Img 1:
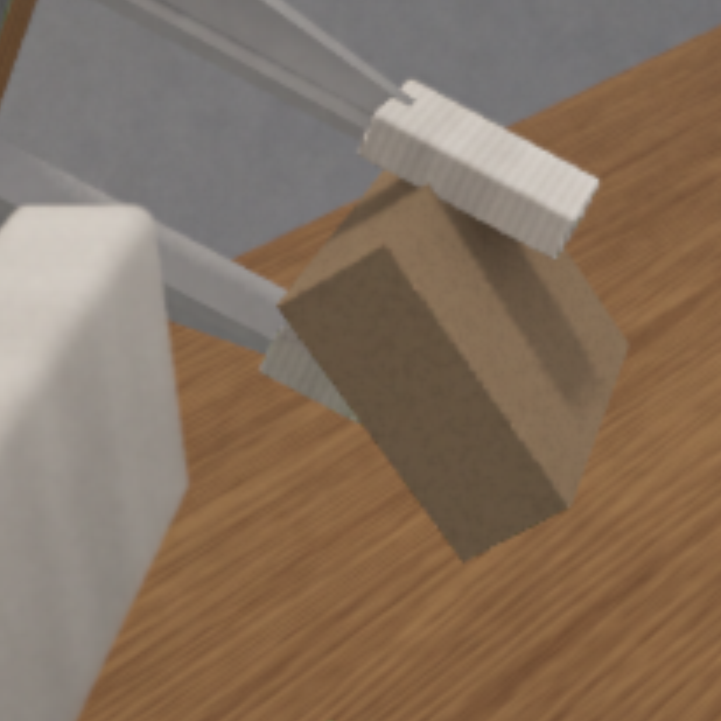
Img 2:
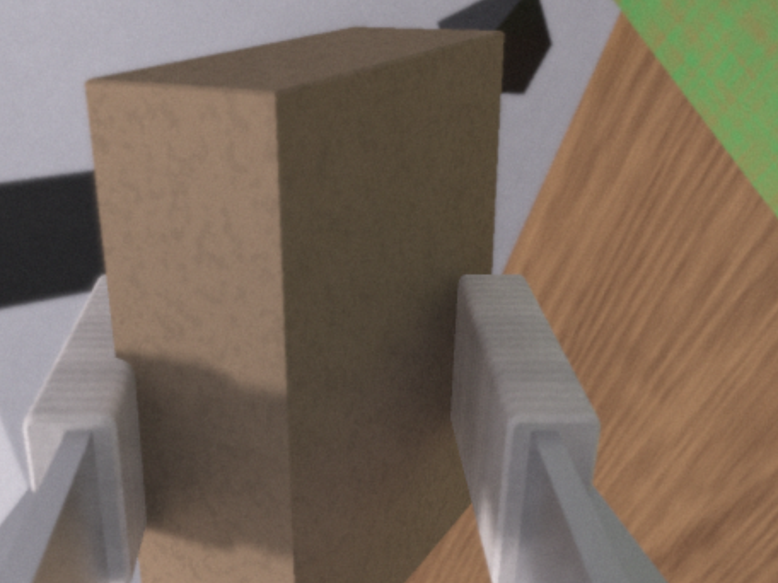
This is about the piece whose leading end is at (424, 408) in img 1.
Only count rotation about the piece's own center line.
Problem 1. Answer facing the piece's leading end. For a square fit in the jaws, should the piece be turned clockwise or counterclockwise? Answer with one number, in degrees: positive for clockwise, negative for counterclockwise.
-31
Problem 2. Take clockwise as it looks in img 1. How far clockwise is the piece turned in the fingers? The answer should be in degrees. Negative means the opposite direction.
31
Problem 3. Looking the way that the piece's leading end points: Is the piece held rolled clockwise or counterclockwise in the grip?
Counterclockwise
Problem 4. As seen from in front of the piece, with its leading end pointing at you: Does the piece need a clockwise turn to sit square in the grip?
No
